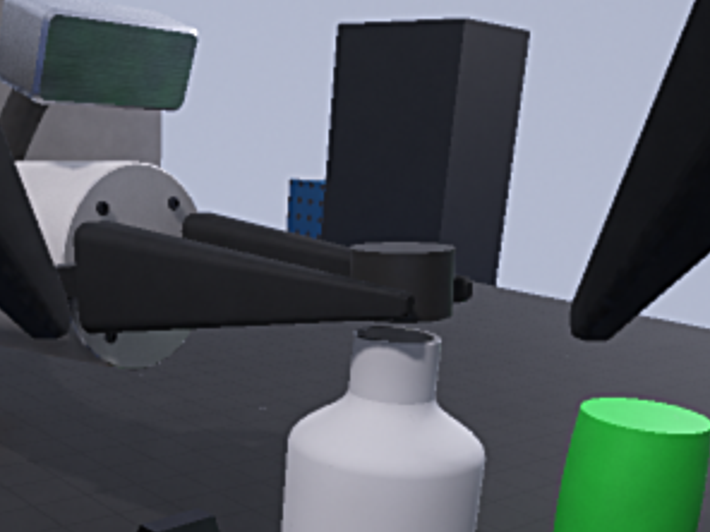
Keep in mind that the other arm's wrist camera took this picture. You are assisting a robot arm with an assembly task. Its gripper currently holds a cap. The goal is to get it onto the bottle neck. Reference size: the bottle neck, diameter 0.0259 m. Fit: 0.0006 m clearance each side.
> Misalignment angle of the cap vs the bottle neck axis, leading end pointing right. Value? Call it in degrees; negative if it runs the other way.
4
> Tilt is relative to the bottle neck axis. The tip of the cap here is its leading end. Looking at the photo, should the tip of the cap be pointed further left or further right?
It should be pointed further left.
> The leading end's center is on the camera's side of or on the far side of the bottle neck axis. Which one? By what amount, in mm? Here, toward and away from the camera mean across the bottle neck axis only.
Can't tell exactly from this view: somewhere between 4 mm to the camera's side and 12 mm to the far side. I'd look again from closer, or from another side.
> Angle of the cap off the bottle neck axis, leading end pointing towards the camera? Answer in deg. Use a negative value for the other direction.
0
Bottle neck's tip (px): (397, 334)
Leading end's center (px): (400, 314)
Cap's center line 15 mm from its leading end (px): (401, 262)
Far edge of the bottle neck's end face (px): (398, 327)
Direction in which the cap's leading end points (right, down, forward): [0.01, 0.95, 0.31]
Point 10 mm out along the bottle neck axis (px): (401, 300)
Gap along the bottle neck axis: 6 mm
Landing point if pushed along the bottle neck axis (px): (398, 334)
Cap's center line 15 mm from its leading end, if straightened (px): (405, 262)
